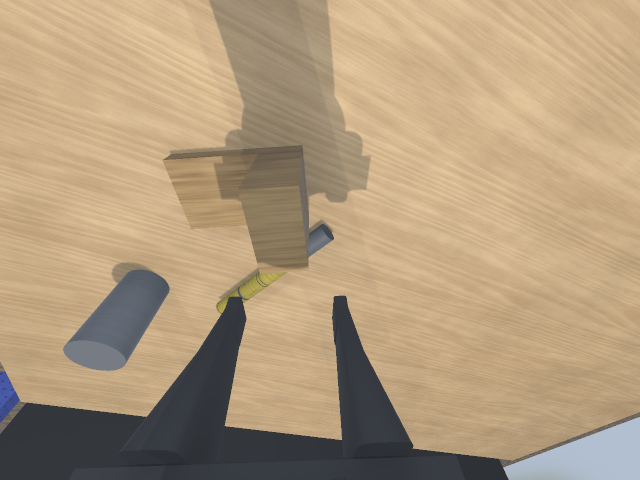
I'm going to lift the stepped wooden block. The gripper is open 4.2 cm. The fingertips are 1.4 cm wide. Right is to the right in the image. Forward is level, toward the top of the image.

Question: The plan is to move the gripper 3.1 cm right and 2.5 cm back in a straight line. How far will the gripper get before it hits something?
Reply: All the way
